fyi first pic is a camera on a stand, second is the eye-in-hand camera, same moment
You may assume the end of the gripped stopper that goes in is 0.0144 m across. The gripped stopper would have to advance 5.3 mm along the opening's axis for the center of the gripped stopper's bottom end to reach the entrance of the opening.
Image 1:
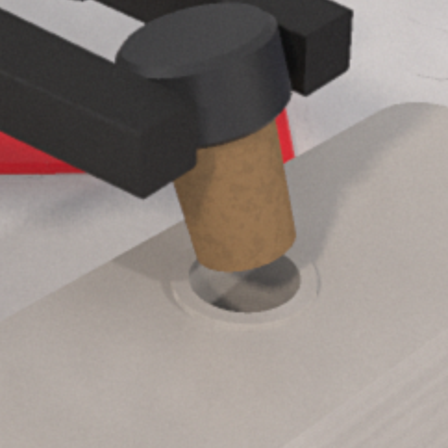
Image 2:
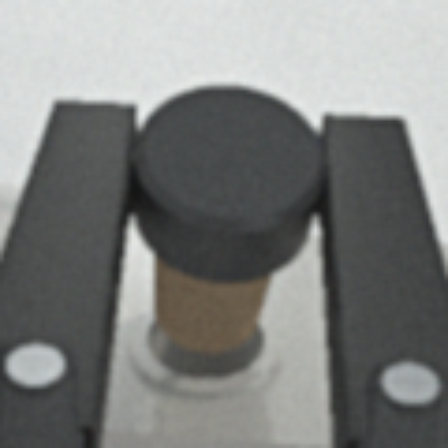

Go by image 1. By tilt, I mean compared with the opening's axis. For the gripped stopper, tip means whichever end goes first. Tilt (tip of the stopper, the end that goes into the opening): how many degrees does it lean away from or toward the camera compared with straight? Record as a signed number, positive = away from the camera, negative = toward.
-6°
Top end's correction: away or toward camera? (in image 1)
toward
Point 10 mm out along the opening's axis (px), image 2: [207, 276]
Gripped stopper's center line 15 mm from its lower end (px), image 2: [218, 232]
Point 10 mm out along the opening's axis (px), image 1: [247, 213]
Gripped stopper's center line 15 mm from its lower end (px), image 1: [220, 140]
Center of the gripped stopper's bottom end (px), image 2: [206, 306]
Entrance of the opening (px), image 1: [244, 277]
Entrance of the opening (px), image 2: [206, 338]
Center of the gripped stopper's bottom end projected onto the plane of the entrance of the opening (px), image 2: [206, 338]
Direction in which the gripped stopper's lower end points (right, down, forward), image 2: [-0.09, 0.67, 0.73]
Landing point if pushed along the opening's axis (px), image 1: [244, 277]
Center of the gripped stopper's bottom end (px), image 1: [246, 243]
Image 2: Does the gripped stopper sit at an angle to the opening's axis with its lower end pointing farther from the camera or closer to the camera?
Farther
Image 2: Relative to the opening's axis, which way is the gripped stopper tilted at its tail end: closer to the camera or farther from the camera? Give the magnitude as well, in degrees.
15° closer
